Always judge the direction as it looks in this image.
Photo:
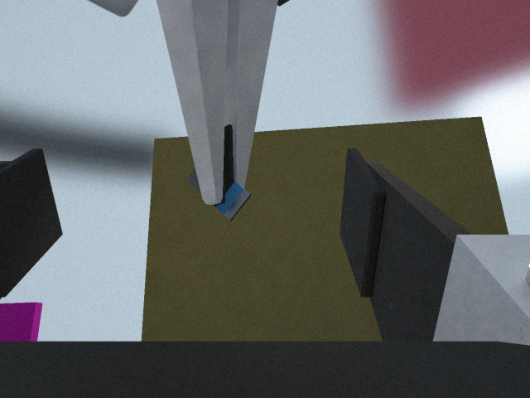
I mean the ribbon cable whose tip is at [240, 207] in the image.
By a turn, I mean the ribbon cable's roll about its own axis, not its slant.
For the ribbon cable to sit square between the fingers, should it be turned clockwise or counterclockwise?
Counterclockwise

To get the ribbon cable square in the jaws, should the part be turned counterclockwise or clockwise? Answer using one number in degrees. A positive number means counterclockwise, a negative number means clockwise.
16

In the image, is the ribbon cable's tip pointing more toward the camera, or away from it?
Toward
